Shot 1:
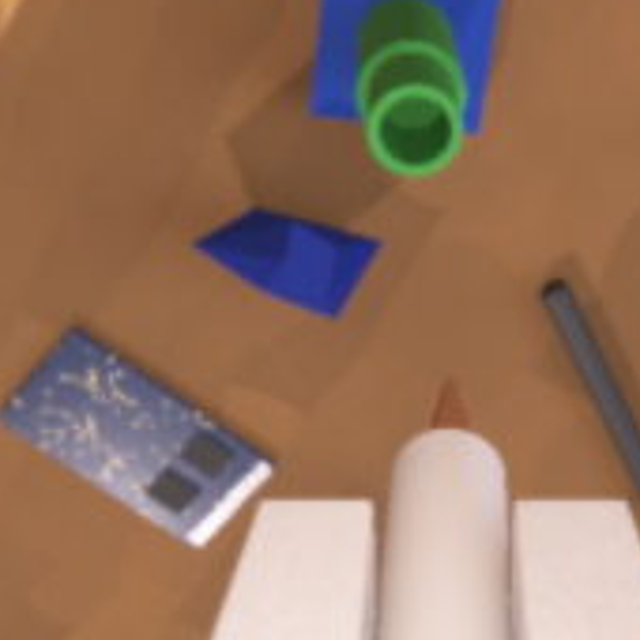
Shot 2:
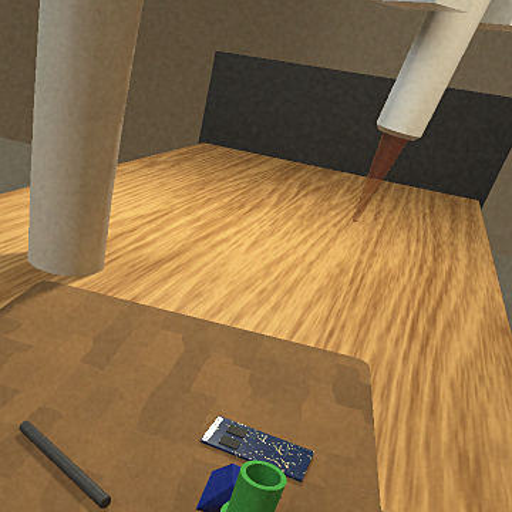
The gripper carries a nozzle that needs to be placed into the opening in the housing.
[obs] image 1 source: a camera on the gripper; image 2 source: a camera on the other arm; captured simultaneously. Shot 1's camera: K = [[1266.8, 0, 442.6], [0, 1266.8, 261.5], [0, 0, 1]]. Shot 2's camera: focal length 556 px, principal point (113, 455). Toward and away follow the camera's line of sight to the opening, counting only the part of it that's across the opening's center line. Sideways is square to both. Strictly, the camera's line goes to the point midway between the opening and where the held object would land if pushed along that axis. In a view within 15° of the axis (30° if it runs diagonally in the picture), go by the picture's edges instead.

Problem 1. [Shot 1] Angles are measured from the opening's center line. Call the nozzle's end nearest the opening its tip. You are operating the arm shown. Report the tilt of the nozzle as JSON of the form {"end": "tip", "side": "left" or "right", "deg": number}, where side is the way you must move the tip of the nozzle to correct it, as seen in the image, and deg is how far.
{"end": "tip", "side": "left", "deg": 4}
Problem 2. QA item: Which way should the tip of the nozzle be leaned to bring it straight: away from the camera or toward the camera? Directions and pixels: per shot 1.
The tip should be leaned 5° toward the camera.
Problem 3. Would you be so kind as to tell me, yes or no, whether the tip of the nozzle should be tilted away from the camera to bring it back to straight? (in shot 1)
No
